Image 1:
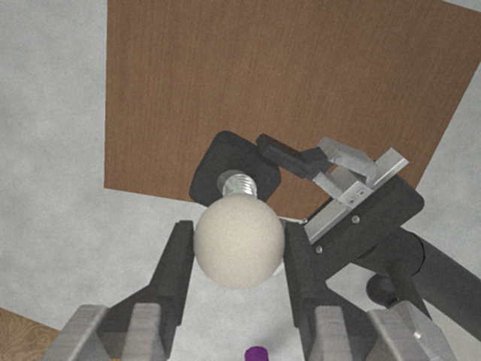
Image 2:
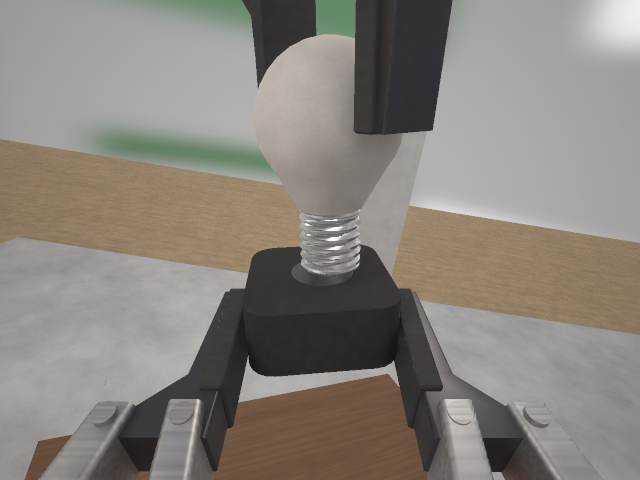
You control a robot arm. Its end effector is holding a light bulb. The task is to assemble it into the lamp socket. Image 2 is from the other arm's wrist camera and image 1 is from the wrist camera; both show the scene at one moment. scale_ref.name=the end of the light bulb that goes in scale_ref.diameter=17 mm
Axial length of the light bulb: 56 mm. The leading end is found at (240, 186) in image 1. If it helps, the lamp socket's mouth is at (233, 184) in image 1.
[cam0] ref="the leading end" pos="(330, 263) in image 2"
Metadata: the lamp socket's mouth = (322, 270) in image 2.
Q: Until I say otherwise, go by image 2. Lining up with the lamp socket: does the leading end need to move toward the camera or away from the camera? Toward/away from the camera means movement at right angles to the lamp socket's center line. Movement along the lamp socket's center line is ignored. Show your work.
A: Image 2: leading end at (330, 263), lamp socket at (322, 270)
Image 1: leading end at (240, 186), lamp socket at (233, 184)
Let g be the gap along the axis, d the offset away from image 2's camera, and s the offset to the right in image 2
s ≈ 2.4 mm
In image 2 it looks 1.9 mm out along the axis: 0.89 g + 0.45 d - 0.01 s = 1.9
In image 1 it looks 3.2 mm across the axis (right is positive): -0.84 d + 0.54 s = 3.2
Solving: g = 3.3 mm, d = -2.3 mm
=> Away

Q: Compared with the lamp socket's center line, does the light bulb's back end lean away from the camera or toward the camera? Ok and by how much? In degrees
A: 0°
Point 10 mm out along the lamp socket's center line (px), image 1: (233, 195)
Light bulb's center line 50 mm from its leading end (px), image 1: (238, 264)
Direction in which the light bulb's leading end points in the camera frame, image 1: [0.01, -0.53, 0.85]
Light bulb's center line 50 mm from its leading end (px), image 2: (328, 66)
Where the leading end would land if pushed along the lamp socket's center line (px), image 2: (330, 274)
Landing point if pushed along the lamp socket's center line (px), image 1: (240, 183)
